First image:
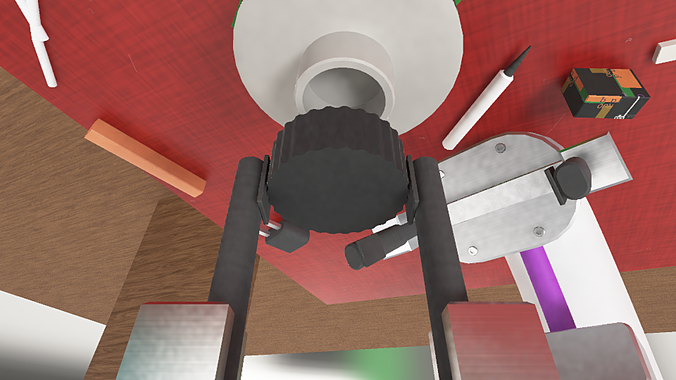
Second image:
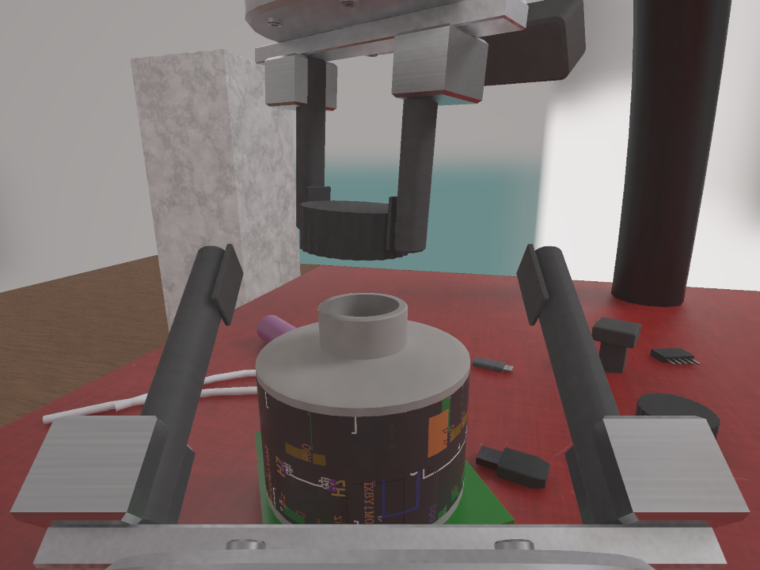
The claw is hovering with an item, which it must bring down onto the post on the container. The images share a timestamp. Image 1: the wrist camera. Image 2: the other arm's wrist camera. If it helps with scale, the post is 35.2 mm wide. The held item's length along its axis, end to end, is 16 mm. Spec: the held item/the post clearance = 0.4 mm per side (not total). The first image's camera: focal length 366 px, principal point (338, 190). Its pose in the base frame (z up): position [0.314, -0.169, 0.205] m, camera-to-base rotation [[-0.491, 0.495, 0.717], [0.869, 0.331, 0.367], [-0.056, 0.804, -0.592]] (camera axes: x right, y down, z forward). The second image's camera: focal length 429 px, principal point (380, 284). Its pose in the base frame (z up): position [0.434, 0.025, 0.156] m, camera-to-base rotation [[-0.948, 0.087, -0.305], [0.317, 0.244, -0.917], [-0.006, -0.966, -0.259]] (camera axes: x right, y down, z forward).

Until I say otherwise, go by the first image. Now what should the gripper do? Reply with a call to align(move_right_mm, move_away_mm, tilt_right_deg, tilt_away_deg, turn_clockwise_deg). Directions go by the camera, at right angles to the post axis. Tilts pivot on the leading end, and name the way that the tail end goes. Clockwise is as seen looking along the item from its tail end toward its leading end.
align(0.7, -2.8, -3, 2, 0)

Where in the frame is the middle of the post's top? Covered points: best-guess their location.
(343, 103)

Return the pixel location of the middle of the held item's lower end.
(338, 157)

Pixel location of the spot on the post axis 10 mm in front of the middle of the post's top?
(342, 123)

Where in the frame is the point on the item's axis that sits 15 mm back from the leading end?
(338, 195)

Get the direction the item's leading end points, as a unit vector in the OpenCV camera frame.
[0.00, -0.79, 0.61]

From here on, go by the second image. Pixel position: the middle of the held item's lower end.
(355, 248)

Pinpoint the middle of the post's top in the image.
(362, 304)

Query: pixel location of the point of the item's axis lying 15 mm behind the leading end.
(356, 208)

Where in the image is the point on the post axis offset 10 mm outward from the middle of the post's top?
(362, 280)

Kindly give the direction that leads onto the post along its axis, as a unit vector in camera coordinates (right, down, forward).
[0.01, 0.97, 0.26]

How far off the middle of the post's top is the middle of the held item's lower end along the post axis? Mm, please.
23 mm

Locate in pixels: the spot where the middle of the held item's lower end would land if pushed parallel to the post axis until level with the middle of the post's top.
(356, 305)

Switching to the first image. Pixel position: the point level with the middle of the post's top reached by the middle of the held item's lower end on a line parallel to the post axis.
(341, 109)

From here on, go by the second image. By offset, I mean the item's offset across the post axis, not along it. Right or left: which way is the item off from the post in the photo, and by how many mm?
Left, 3 mm

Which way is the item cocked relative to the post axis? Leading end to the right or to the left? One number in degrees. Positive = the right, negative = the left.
-3
